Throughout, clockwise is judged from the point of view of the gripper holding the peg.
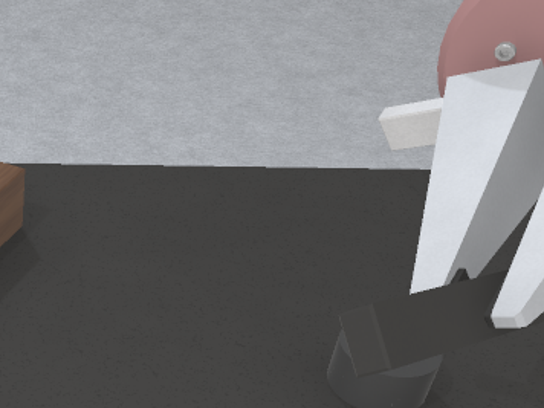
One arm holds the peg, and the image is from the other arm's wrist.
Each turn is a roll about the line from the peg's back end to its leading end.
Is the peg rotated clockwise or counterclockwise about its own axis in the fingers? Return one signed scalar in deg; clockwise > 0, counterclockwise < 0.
15
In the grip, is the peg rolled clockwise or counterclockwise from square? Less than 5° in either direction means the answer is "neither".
clockwise
